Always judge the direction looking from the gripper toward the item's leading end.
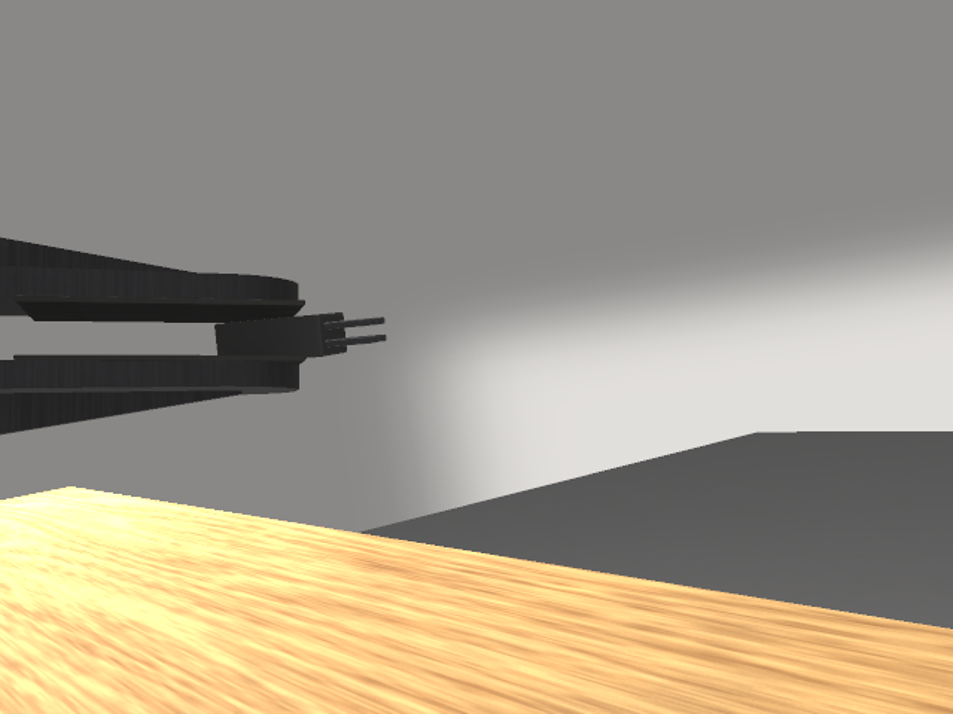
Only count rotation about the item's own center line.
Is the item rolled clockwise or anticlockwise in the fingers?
Clockwise
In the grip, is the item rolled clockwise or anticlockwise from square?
Clockwise
